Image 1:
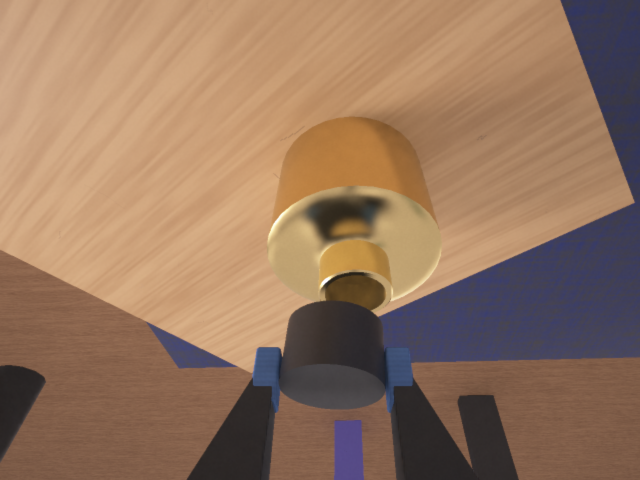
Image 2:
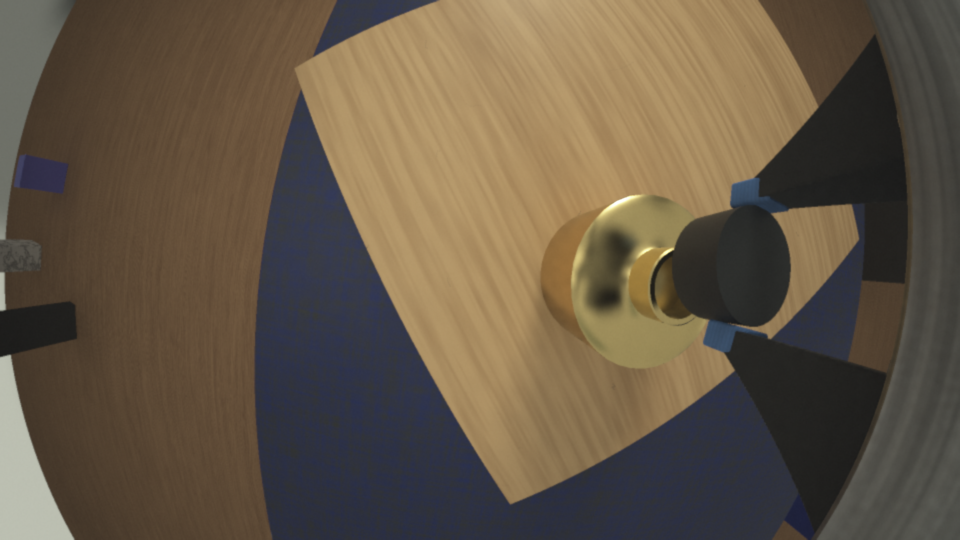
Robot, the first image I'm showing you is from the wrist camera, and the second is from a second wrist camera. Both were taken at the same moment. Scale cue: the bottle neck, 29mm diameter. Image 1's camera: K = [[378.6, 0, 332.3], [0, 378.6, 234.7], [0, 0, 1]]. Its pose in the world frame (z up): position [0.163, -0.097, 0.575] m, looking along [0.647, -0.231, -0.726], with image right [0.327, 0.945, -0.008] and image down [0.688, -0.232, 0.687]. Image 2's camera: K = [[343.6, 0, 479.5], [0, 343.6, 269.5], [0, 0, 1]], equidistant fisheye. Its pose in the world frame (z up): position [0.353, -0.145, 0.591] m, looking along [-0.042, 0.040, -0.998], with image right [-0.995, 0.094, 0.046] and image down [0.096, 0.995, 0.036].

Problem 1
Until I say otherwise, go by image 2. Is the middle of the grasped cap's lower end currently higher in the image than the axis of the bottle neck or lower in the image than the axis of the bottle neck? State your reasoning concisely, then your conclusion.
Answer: Leading end at (711, 267), bottle neck at (681, 286)
Gap along the axis ≈ 14.7 mm
Pushed straight on, it lands at (686, 266)
Its miss has a component of 20.8 px toward the top of the picture
Scale that way ≈ 2.76 px/mm
Offset = 20.8 / 2.76 = 7.5 mm
Answer: Higher
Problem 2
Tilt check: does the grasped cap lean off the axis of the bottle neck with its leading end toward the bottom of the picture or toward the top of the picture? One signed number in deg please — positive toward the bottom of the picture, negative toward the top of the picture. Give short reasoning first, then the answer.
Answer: Leading end at (711, 267)
20 mm back along its center line: (752, 265)
If it were straight, that would be at (753, 269)
The difference has a component of 4.0 px toward the top of the picture
At about 3.57 px/mm, that's 4.0 / 3.57 = 1.1 mm
Its rear end leans asin(1.1 / 20) = 3° that way, so its leading end points toward the bottom of the picture
Answer: 3
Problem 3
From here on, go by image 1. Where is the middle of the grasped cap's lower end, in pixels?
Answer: (335, 327)
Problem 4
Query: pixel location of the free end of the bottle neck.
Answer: (355, 295)
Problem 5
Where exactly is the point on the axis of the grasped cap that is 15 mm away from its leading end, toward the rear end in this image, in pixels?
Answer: (332, 367)
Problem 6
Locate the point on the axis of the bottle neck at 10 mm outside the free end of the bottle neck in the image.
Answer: (356, 317)
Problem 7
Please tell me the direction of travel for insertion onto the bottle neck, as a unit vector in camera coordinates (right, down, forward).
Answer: [0.01, -0.69, 0.73]
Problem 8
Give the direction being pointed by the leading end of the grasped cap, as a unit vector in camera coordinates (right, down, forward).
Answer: [0.06, -0.71, 0.70]
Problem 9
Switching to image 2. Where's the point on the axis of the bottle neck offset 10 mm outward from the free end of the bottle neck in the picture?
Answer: (697, 289)
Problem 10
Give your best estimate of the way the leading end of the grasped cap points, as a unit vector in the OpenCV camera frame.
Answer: [-0.03, 0.02, 1.00]
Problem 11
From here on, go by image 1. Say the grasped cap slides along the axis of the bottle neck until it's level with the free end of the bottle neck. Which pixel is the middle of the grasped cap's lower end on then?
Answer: (335, 294)
